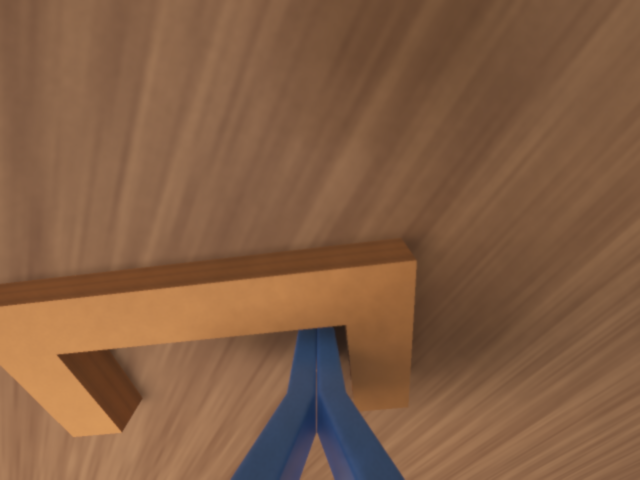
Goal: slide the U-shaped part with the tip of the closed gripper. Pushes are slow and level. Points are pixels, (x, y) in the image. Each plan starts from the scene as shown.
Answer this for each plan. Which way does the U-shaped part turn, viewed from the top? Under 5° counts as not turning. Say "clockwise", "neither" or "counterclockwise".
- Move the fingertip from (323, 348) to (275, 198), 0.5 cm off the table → counterclockwise
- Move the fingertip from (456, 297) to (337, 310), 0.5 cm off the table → neither
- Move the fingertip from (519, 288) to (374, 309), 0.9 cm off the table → neither
